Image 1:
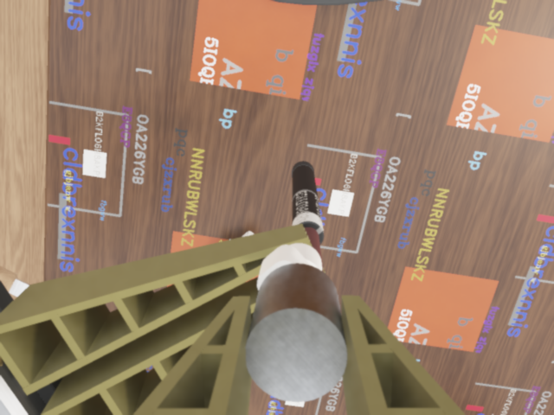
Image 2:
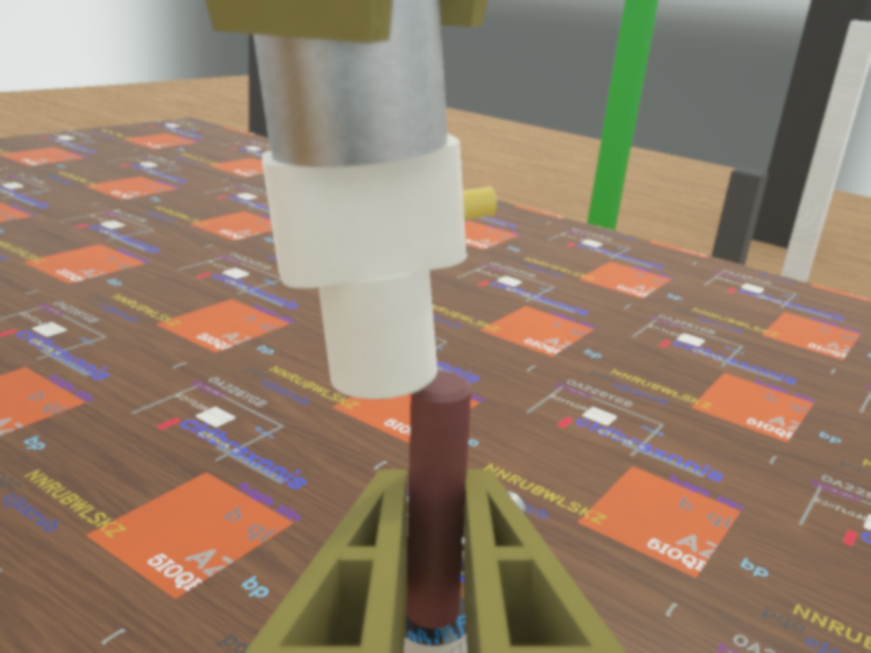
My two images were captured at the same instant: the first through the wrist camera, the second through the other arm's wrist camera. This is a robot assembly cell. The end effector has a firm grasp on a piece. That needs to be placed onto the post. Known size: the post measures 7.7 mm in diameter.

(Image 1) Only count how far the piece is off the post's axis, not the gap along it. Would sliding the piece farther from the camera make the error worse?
No

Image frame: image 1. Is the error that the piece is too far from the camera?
No

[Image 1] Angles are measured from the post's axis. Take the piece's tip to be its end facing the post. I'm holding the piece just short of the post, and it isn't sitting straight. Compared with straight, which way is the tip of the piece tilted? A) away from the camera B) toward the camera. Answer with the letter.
A

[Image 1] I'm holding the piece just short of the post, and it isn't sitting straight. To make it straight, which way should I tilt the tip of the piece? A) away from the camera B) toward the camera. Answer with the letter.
B

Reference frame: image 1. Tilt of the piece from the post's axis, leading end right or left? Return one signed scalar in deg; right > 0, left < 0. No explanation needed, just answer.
+1

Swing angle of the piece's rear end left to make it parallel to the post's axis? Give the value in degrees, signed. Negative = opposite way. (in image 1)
-1

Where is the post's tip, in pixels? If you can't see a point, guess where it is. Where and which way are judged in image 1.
(311, 281)

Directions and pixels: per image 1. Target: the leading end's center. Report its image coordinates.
(299, 264)

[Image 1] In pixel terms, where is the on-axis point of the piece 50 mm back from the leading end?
(296, 344)

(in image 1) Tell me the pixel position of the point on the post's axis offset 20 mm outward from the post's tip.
(314, 315)

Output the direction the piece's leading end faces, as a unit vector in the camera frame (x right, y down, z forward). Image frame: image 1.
[0.05, -0.21, 0.98]

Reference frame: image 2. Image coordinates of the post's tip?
(441, 381)

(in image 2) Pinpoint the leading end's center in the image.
(384, 375)

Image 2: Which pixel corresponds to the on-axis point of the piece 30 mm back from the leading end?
(358, 129)

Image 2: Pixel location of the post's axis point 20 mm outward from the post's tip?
(447, 227)

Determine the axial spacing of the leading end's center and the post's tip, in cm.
0.11 cm

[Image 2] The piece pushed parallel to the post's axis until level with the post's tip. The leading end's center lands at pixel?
(384, 383)

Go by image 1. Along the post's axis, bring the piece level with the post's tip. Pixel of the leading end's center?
(298, 263)

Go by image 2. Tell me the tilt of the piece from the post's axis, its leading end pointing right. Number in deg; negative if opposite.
+6
